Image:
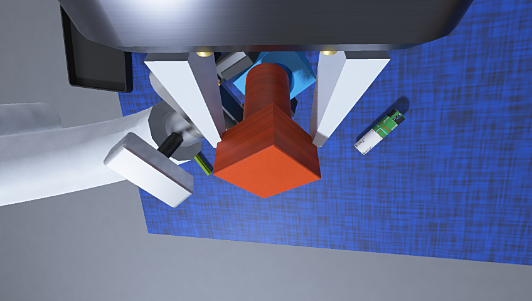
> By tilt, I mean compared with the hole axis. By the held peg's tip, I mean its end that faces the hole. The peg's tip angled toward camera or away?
toward

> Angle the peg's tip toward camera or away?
away

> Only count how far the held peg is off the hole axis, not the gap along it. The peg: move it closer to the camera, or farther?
Farther

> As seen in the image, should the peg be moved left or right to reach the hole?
Right

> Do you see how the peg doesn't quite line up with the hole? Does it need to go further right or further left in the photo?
It needs to go further right.

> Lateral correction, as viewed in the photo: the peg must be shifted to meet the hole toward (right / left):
Right
